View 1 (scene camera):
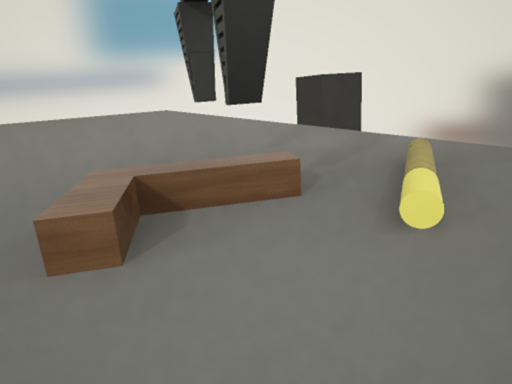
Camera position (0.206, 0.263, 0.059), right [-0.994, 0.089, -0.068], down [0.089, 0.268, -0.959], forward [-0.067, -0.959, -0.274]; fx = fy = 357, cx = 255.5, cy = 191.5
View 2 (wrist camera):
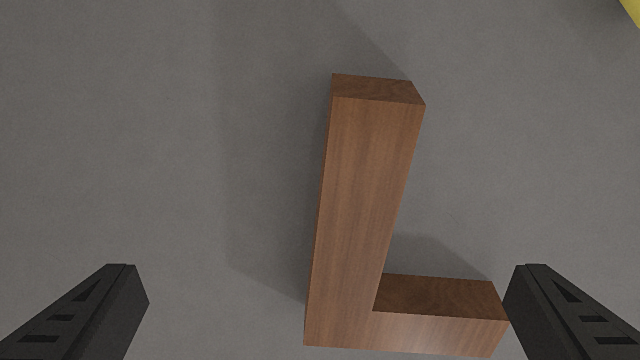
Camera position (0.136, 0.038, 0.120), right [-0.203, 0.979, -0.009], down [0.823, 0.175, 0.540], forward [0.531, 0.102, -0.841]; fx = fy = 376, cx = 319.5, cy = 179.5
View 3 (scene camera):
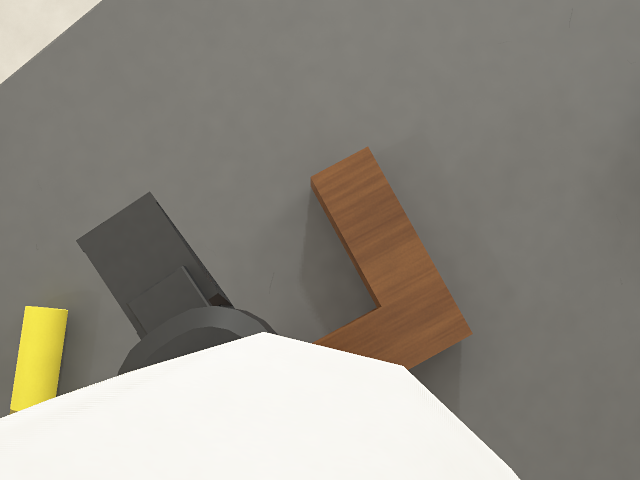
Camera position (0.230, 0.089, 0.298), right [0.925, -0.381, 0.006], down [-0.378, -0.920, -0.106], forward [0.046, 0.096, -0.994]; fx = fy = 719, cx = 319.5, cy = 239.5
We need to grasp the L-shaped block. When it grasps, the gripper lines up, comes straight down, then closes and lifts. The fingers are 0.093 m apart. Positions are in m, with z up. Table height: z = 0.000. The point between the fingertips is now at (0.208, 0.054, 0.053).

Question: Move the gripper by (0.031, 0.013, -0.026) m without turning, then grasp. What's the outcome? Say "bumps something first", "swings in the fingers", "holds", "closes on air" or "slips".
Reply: closes on air

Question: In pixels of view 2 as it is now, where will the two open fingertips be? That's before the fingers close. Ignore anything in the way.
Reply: (213, 292) and (470, 292)

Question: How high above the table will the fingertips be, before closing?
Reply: 0.027 m
